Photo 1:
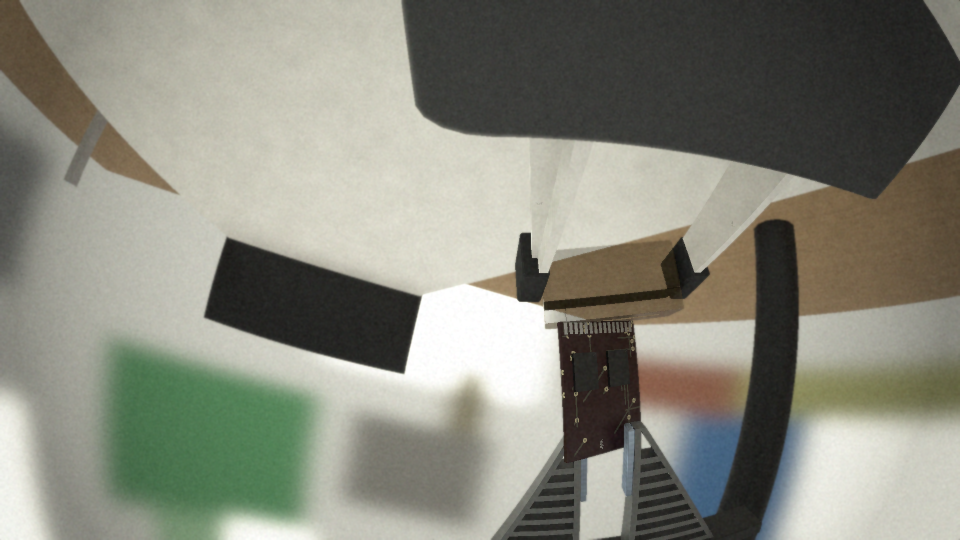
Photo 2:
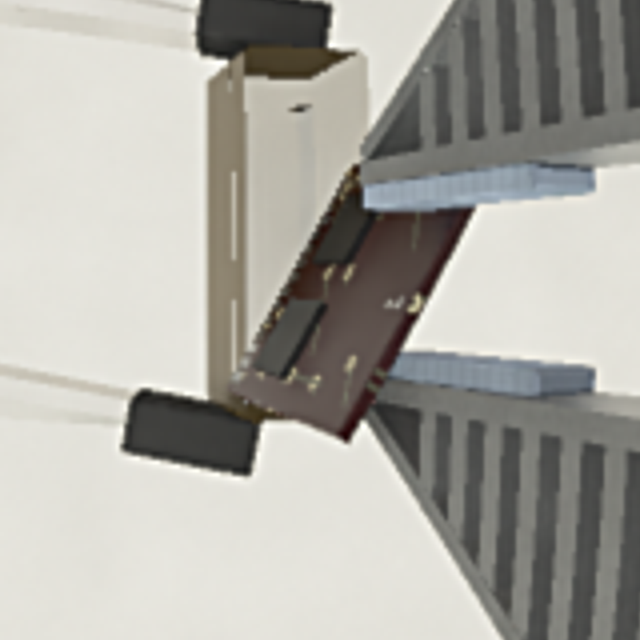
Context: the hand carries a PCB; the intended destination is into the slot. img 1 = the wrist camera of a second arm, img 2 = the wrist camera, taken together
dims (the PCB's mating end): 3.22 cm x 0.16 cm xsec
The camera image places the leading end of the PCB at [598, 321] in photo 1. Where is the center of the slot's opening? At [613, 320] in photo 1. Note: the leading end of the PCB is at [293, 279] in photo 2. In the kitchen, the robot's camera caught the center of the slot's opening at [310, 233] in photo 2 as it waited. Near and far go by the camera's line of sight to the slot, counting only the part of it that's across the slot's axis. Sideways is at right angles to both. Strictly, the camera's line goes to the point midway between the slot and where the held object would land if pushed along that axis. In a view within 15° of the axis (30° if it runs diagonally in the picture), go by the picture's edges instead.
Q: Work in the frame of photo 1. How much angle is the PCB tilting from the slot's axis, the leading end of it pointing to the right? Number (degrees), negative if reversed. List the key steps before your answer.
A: Leading end at [598, 321]
30 mm back along its center line: [604, 412]
If it were straight, that would be at [605, 412]
The difference has a component of 0.4 px to the left
At about 3.06 px/mm, that's 0.4 / 3.06 = 0.1 mm
Its back end leans asin(0.1 / 30) = 0° that way
So: 0

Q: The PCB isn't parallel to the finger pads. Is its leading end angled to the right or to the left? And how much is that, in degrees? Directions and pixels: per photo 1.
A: 0°

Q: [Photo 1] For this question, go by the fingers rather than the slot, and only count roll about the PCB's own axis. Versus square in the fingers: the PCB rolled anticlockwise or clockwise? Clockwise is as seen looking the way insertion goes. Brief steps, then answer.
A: Across its leading end, its midline runs from [558, 321] to [631, 320]
Square in the fingers, that would run from [550, 325] to [643, 316]
So it's rolled about 30° clockwise
So: Clockwise

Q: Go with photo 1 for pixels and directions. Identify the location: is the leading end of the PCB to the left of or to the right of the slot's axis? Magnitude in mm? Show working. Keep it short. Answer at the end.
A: Leading end at [598, 321], slot at [613, 320]
Gap along the axis ≈ 0.2 mm
Pushed straight in, it lands at [598, 320]
Its miss has a component of 15.3 px to the left
Scale that way ≈ 2.94 px/mm
Offset = 15.3 / 2.94 = 5.2 mm
So: 5.2 mm left

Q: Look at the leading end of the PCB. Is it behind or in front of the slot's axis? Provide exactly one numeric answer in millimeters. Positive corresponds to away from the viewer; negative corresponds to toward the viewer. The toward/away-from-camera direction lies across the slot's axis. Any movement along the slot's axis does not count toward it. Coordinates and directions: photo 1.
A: -3.4

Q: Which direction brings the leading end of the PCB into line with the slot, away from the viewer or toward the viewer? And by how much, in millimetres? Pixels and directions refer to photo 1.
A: 3.4 mm away

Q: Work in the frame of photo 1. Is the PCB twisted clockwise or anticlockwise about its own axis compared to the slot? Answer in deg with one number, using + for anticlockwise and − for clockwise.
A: -30
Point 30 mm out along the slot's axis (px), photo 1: [620, 408]
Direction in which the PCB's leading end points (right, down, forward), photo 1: [-0.04, -0.95, 0.30]
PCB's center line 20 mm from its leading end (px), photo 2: [345, 280]
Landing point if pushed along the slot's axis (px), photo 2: [293, 279]

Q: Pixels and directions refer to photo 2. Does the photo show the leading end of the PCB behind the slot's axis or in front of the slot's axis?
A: In front

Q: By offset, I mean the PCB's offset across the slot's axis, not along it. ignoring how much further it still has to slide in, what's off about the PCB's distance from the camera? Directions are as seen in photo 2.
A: it's too close
